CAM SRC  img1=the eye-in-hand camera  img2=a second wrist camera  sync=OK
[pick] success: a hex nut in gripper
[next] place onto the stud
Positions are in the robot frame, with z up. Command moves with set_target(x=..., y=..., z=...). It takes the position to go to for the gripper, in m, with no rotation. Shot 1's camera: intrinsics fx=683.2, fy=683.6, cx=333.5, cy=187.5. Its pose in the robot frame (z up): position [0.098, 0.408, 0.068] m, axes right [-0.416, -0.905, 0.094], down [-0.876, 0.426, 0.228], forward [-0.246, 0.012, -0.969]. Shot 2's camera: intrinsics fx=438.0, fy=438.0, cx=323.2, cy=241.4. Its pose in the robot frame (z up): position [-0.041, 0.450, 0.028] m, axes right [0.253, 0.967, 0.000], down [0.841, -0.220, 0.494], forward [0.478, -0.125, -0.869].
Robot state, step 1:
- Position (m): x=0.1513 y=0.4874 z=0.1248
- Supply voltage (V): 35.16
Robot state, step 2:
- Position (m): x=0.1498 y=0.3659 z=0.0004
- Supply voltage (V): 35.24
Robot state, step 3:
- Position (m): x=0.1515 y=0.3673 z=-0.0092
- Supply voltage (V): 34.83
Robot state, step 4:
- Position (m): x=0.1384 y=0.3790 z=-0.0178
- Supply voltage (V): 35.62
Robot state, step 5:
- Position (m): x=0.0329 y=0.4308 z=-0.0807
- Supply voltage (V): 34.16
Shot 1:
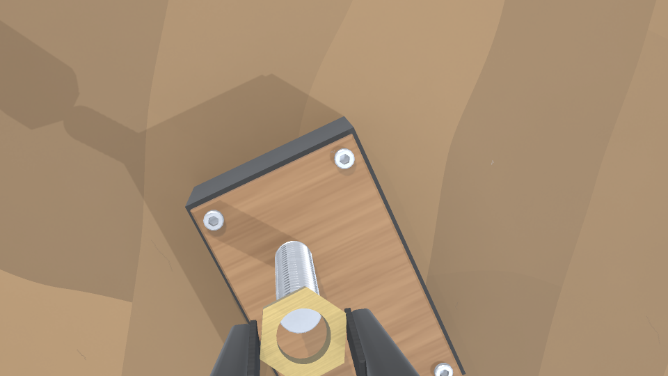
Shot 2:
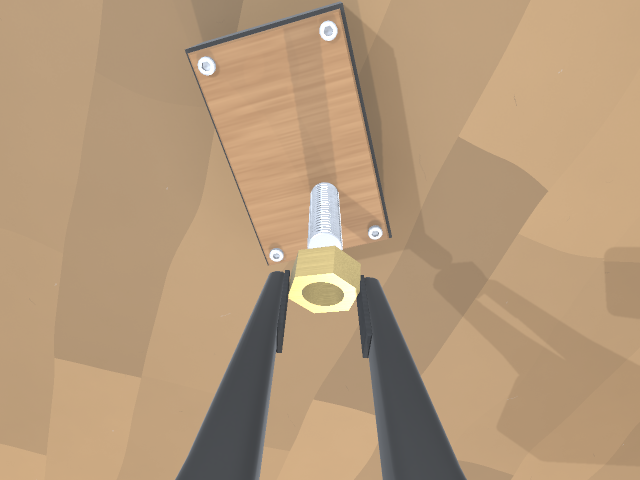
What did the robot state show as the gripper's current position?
x=0.0329 y=0.4308 z=-0.0807
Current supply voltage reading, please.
34.16 V
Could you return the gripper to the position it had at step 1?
set_target(x=0.1513, y=0.4874, z=0.1248)
